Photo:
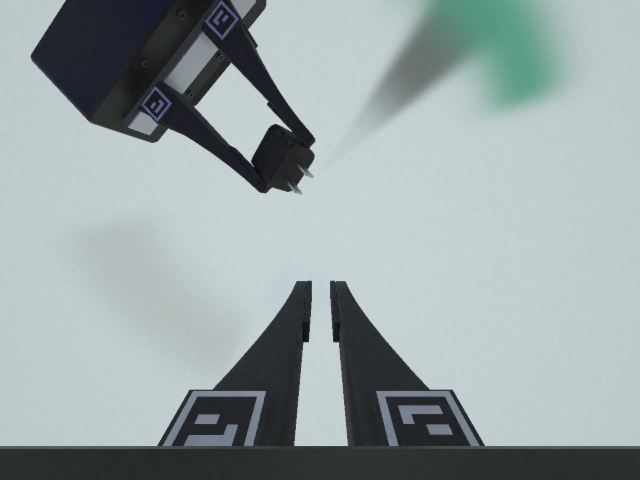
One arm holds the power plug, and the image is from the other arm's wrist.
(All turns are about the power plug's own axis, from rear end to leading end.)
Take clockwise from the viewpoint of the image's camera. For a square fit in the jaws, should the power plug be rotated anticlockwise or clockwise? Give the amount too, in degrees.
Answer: Clockwise, 15°
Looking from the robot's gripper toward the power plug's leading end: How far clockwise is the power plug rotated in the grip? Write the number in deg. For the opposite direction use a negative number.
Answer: +15
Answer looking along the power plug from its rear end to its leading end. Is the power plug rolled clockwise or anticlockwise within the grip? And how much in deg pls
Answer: Clockwise, 15°
